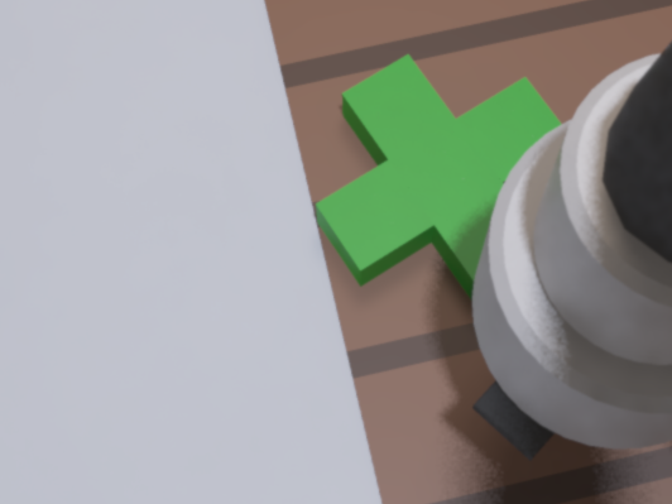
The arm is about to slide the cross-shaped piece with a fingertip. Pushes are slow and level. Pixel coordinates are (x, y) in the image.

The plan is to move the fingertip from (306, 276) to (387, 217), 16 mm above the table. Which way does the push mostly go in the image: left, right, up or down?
right

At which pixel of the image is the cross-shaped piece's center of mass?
(443, 181)

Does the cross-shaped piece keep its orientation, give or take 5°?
Yes.
